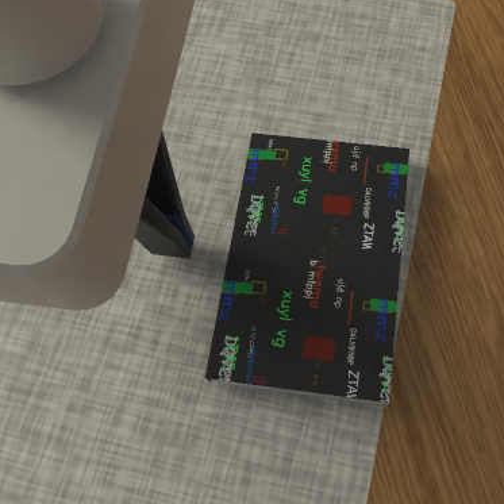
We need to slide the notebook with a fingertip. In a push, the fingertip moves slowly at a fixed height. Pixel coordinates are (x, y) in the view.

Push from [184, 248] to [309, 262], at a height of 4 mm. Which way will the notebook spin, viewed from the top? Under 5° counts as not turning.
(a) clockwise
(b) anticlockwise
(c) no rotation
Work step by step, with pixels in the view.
In the view, it goes mostly right.
The center of mass is at [314, 259].
The push's line passes through the center of mass.
Pushing right, through the center of mass, slides it with almost no turn.
Answer: c
